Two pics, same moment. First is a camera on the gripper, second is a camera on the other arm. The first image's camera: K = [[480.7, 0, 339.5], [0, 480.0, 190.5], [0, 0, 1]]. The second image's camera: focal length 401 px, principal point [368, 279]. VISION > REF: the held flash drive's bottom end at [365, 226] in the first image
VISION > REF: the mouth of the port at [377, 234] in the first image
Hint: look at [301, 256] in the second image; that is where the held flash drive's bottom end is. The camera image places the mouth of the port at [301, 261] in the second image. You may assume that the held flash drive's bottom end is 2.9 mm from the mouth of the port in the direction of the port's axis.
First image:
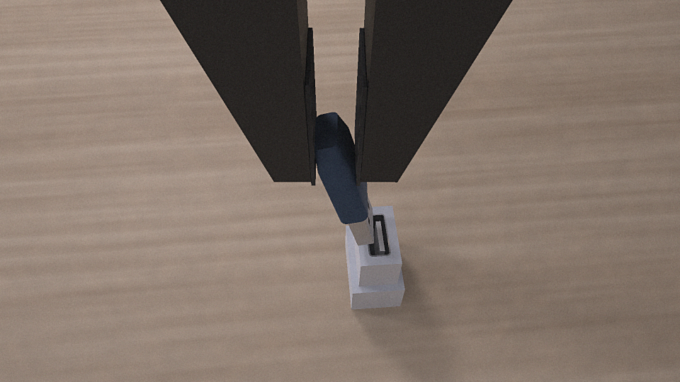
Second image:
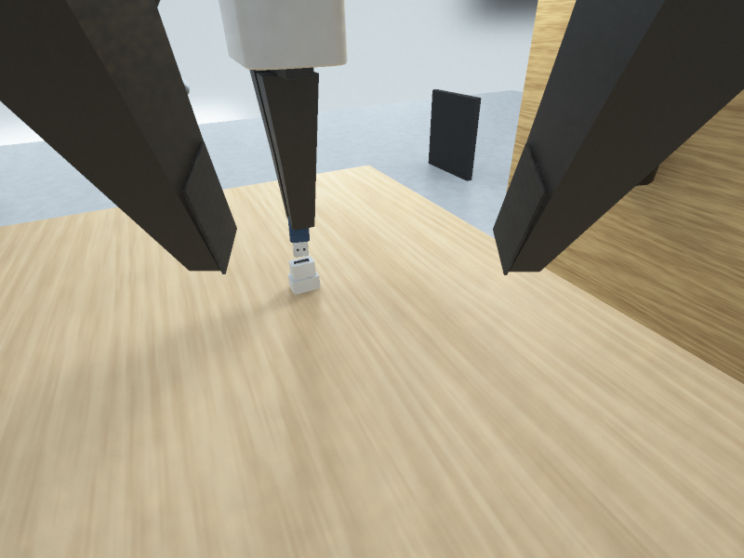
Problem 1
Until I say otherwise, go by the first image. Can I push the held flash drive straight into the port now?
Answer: No. Swing the held flash drive's tail end 17 deg right and 3 deg toward the camera, pivoting on its lower end. Turn it 4 deg counterclockwise, as seen from its tail end. Move the held flash drive 3.5 mm right. Then push it straight in.
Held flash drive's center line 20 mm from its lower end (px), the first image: [346, 179]
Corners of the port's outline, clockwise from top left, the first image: [365, 215], [383, 214], [389, 254], [370, 255]
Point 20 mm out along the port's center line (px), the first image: [383, 193]
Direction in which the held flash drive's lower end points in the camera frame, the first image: [0.27, 0.63, 0.73]
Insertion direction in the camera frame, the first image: [-0.01, 0.58, 0.82]
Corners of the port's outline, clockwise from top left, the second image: [293, 261], [308, 258], [310, 260], [294, 264]
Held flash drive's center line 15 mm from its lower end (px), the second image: [299, 237]
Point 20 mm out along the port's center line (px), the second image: [298, 239]
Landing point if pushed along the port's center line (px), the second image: [301, 259]
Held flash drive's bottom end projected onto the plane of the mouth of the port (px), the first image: [364, 232]

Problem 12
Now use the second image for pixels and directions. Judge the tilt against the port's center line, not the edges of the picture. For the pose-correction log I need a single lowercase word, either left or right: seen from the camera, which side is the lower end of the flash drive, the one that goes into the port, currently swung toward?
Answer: left

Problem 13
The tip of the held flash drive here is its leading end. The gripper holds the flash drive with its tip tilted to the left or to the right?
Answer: The tip is tilted to the left.
